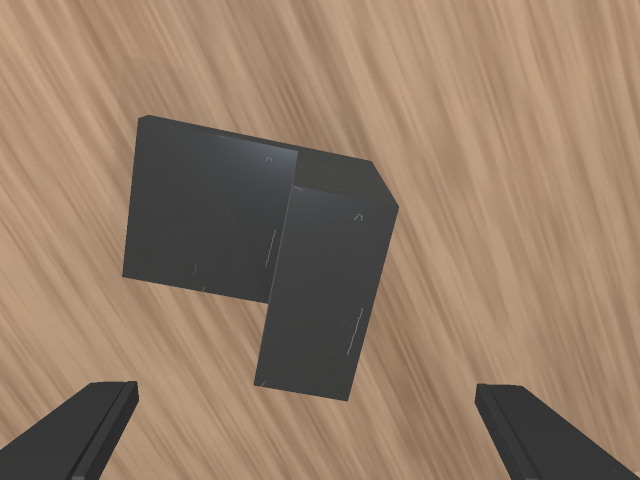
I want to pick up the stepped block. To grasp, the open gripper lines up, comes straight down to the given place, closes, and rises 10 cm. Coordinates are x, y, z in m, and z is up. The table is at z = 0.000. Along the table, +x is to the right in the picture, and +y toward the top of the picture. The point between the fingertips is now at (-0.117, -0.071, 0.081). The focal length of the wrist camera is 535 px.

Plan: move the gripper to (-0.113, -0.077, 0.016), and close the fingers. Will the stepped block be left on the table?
No

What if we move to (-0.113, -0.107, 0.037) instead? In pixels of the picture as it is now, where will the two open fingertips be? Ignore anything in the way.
(209, 412) and (434, 413)

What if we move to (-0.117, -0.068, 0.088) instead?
(125, 403) and (487, 405)

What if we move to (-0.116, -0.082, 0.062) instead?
(170, 384) and (450, 386)

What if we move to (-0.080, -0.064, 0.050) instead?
(318, 298) and (585, 300)

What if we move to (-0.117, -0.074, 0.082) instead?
(138, 407) and (475, 409)

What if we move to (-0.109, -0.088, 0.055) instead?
(207, 389) and (470, 391)

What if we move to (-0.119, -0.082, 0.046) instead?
(175, 353) and (425, 355)
